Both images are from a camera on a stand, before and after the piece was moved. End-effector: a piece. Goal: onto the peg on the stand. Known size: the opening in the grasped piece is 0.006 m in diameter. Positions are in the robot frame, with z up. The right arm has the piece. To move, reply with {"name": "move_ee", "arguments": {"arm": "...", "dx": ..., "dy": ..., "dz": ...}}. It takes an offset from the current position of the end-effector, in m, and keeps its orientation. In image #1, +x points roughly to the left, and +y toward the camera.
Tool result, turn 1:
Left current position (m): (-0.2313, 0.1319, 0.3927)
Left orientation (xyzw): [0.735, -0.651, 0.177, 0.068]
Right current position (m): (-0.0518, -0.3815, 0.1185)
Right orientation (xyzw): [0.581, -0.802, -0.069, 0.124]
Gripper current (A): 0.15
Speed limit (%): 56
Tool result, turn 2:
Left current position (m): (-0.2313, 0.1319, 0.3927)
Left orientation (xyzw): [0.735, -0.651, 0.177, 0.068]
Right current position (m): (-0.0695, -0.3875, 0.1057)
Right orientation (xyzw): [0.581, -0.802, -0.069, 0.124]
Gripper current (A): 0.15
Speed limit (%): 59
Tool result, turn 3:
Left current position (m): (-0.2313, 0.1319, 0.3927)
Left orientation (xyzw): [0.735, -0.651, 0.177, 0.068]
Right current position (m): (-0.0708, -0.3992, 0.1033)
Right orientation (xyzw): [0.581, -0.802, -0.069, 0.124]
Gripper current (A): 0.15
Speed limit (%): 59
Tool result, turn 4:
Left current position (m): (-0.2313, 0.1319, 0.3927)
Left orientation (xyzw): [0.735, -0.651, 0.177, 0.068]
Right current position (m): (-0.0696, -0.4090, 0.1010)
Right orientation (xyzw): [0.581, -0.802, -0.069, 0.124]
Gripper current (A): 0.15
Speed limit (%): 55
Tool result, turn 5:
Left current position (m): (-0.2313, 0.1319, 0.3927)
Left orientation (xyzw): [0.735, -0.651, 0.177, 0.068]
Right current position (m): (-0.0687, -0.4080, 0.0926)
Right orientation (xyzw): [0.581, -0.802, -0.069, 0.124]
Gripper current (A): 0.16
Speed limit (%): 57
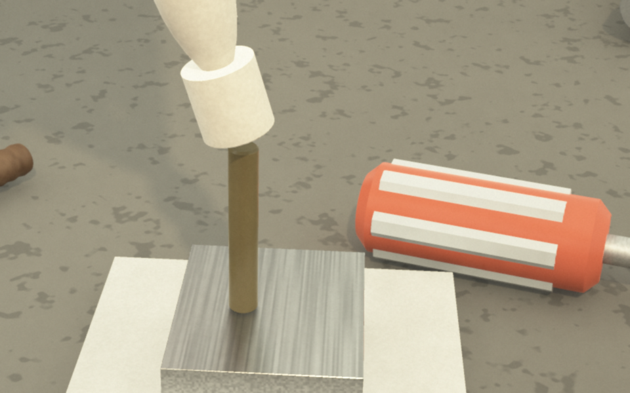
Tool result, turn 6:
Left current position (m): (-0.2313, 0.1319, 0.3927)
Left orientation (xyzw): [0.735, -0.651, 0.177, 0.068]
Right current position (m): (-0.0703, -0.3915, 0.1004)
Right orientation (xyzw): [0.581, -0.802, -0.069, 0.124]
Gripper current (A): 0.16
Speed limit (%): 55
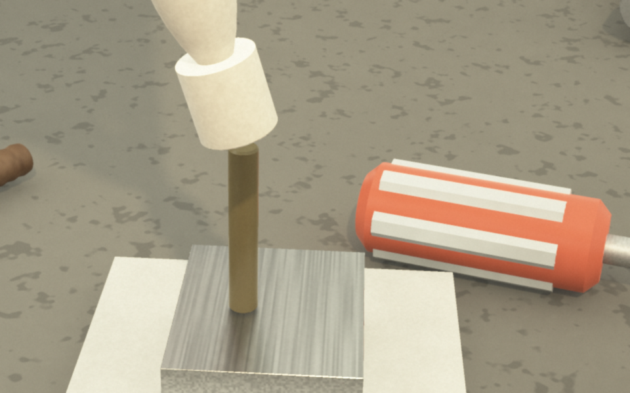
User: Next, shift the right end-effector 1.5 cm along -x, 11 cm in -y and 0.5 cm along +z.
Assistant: {"name": "move_ee", "arguments": {"arm": "right", "dx": -0.0150, "dy": -0.1100, "dz": 0.0050}}
